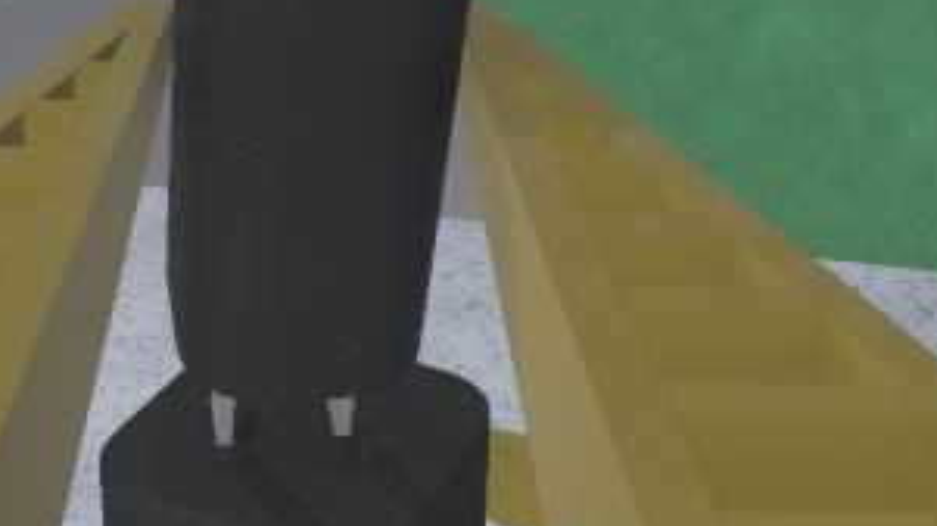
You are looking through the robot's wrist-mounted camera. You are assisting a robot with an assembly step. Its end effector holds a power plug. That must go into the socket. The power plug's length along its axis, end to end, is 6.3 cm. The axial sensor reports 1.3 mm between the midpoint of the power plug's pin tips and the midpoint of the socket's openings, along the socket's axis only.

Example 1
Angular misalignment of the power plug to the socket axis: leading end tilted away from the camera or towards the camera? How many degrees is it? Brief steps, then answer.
Leading end at (279, 421)
30 mm back along its center line: (298, 198)
If it were straight, that would be at (275, 170)
The difference has a component of 23.4 px towards the camera
At about 4.53 px/mm, that's 23.4 / 4.53 = 5.2 mm
Its rear end leans asin(5.2 / 30) = 10° that way, so its leading end points away from the camera
Answer: 10° away
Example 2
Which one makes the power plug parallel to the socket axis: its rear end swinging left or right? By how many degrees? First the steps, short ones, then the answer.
Leading end at (279, 421)
30 mm back along its center line: (298, 198)
If it were straight, that would be at (275, 170)
The difference has a component of 22.6 px right
At about 10.04 px/mm, that's 22.6 / 10.04 = 2.3 mm
Its rear end leans asin(2.3 / 30) = 4° that way, so its leading end points left
Answer: 4° left
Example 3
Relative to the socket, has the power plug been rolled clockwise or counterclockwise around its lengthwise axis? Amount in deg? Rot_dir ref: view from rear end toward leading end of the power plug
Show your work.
Across its leading end, its midline runs from (213, 426) to (343, 415)
Matched to the socket, that would run from (223, 395) to (336, 448)
So it's rolled about 39° counterclockwise
Answer: 39° counterclockwise
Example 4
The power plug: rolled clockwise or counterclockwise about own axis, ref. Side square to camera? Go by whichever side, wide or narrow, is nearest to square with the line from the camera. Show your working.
Across its leading end, its midline runs from (213, 426) to (343, 415)
Square to the camera, that would run from (213, 415) to (344, 426)
So it's rolled about 13° counterclockwise
Answer: counterclockwise
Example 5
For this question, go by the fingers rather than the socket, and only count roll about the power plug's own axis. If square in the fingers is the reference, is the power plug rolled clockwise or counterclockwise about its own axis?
counterclockwise
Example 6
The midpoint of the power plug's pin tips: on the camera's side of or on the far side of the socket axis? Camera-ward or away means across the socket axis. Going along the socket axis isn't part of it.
far side
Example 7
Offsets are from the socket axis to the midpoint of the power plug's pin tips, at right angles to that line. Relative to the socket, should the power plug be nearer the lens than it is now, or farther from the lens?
Nearer
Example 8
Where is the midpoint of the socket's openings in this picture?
(302, 440)
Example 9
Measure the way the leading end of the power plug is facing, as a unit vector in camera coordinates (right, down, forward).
[-0.08, 0.87, 0.49]
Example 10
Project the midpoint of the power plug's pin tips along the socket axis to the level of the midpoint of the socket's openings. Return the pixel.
(279, 431)
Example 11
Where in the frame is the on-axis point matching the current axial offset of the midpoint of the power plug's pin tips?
(302, 429)
